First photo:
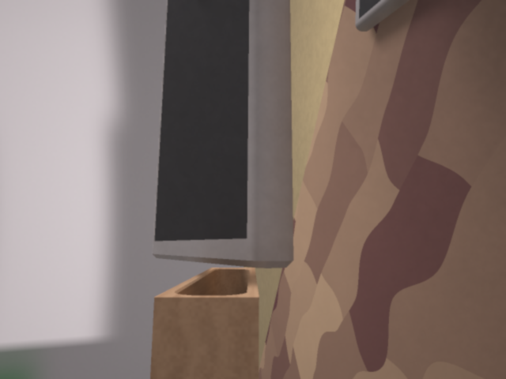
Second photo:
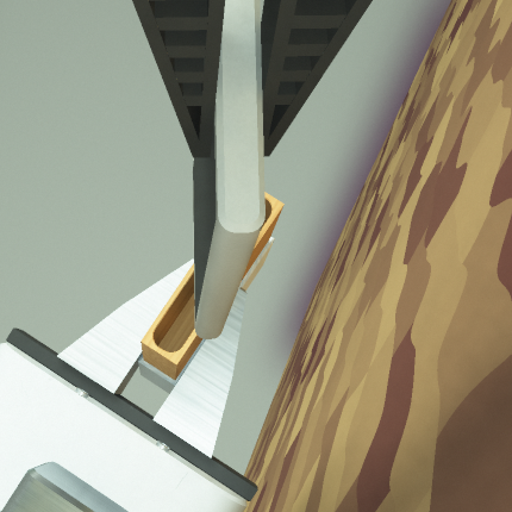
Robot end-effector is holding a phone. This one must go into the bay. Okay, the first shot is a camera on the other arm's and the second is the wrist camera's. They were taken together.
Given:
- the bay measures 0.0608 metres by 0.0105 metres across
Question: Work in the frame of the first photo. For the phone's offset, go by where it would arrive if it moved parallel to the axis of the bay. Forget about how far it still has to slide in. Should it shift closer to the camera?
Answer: Yes
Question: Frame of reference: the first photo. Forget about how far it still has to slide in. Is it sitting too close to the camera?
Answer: No
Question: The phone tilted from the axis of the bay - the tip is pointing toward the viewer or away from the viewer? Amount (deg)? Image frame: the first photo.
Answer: 0°
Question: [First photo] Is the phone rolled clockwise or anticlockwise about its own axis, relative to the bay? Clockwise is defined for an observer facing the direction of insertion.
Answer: Anticlockwise
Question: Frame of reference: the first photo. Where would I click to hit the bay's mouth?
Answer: (225, 276)
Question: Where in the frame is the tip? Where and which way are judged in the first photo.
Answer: (205, 261)
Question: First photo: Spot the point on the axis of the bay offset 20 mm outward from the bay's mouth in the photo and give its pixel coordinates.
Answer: (226, 189)
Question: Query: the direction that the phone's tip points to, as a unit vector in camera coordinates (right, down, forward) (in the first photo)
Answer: [-0.01, 0.99, -0.17]
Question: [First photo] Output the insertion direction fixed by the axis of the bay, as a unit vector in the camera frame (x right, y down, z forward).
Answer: [0.00, 0.99, -0.17]
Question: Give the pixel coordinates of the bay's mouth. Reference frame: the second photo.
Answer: (213, 271)
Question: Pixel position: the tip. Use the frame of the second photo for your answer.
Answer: (207, 249)
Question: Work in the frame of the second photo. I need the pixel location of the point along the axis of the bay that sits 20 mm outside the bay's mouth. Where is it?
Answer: (217, 251)
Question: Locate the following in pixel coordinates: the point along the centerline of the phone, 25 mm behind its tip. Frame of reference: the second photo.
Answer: (212, 221)
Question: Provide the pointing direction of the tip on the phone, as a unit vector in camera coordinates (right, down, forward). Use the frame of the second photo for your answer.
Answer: [0.01, 0.11, 0.99]
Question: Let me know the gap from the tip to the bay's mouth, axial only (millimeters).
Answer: 3.1
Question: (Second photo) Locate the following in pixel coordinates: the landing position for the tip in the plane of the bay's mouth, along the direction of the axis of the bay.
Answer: (206, 252)
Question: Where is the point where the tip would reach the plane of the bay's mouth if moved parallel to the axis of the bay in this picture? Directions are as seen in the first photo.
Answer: (204, 274)
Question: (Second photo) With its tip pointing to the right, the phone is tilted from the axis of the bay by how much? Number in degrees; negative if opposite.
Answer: 0
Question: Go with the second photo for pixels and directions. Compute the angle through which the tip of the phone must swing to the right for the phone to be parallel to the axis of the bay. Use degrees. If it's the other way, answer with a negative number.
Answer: 0
